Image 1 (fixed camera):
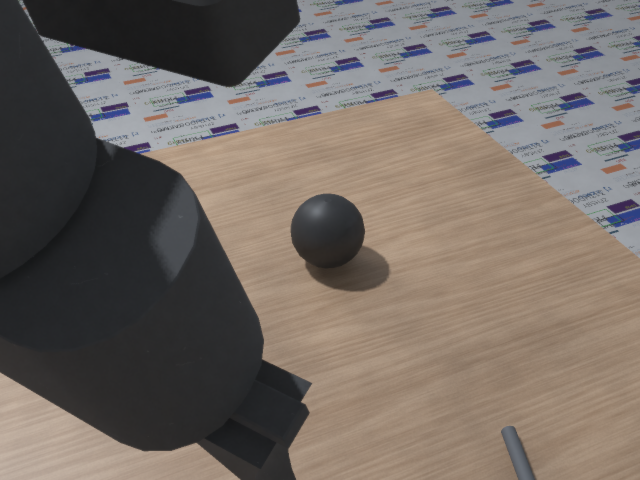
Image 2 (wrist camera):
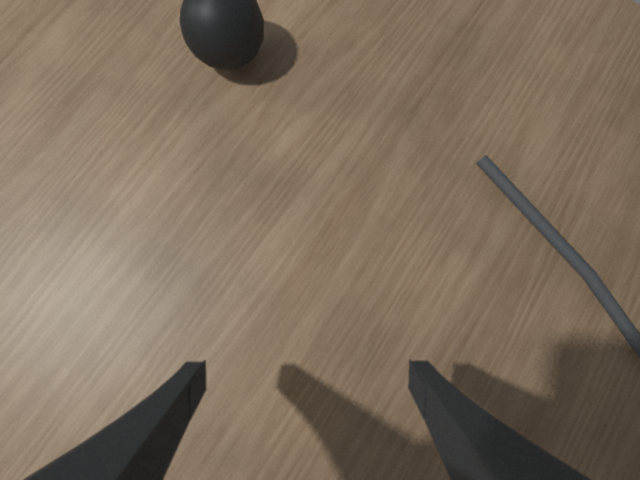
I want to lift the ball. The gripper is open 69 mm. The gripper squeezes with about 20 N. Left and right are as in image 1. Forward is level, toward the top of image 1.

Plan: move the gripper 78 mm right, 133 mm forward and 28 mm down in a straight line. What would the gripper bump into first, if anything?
The ball
